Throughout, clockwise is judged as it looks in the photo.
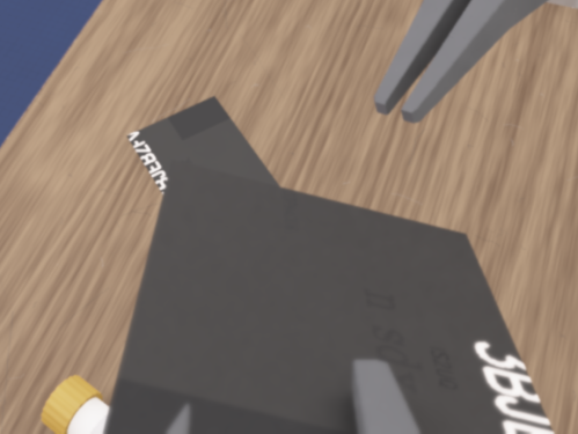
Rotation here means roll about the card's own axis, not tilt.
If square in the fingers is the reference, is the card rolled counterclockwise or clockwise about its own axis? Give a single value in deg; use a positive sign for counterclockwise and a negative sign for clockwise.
-16
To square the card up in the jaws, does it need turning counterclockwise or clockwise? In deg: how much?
Counterclockwise, 16°
